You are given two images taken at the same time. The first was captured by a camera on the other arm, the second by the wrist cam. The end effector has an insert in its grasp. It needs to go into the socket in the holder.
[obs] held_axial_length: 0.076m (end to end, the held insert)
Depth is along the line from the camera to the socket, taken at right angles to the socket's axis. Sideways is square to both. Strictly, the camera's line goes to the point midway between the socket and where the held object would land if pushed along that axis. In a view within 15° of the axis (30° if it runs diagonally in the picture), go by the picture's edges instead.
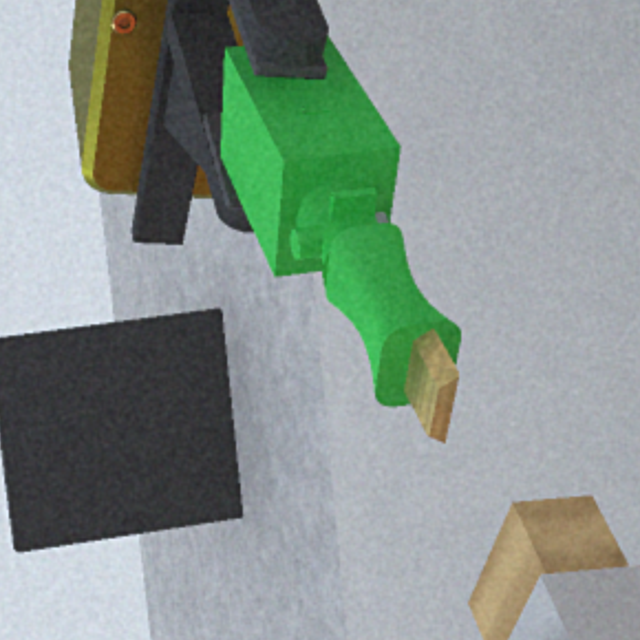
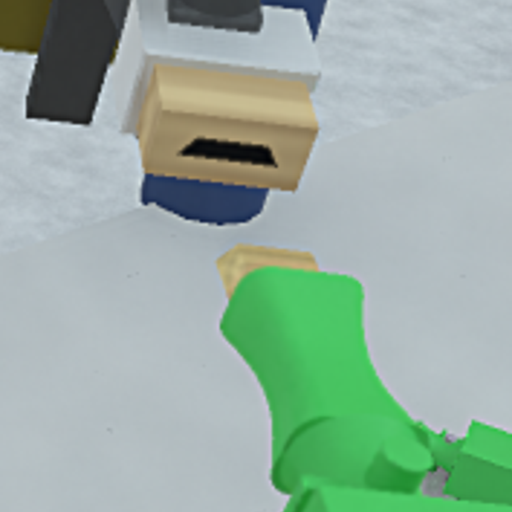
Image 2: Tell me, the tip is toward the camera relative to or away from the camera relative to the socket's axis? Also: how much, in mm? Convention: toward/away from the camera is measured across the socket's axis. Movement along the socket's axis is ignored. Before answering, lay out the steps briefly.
Image 2: tip at [270, 256], socket at [230, 151]
Image 1: tip at [443, 412], socket at [527, 551]
Let g be the gap along the axis, d the offset away from image 2's camera, and s the offset to the right in image 2
s ≈ 1.6 mm
In image 2 it looks 11.1 mm out along the axis: 0.56 g + 0.83 d - 0.01 s = 11.1
In image 1 it looks 18.1 mm out along the axis: 0.85 g - 0.44 d - 0.29 s = 18.1
Solving: g = 21.3 mm, d = -1.0 mm
Final answer: Toward, 1.0 mm
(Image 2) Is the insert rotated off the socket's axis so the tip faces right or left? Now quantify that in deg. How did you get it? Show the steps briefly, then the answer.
Tip at [270, 256]
30 mm back along its center line: [350, 463]
If it were straight, that would be at [318, 461]
The difference has a component of 31.0 px right
At about 12.17 px/mm, that's 31.0 / 12.17 = 2.5 mm
Its back end leans asin(2.5 / 30) = 5° that way, so its tip points left
Final answer: Left, 5 degrees
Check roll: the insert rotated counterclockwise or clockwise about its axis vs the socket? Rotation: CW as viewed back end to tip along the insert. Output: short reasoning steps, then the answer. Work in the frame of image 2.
Across its tip, its midline runs from [223, 250] to [317, 262]
Matched to the socket, that would run from [222, 253] to [318, 259]
So it's rolled about 4° clockwise
Final answer: Clockwise
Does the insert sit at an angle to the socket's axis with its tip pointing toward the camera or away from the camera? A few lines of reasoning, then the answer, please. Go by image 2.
Tip at [270, 256]
30 mm back along its center line: [350, 463]
If it were straight, that would be at [318, 461]
The difference has a component of 9.1 px away from the camera
At about 8.22 px/mm, that's 9.1 / 8.22 = 1.1 mm
Its back end leans asin(1.1 / 30) = 2° that way, so its tip points toward the camera
Final answer: Toward
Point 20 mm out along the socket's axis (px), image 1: [462, 413]
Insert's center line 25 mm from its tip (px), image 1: [374, 286]
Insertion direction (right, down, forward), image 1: [0.11, 0.74, -0.66]
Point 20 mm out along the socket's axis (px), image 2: [254, 260]
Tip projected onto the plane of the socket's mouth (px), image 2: [242, 139]
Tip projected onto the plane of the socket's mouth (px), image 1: [509, 558]
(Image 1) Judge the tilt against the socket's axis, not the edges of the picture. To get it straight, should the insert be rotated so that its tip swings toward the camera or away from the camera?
Away from the camera
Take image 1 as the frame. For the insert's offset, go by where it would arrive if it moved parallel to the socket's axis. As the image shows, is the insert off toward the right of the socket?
No
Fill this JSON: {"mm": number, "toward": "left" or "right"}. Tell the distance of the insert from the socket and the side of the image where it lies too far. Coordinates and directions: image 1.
{"mm": 1.9, "toward": "left"}
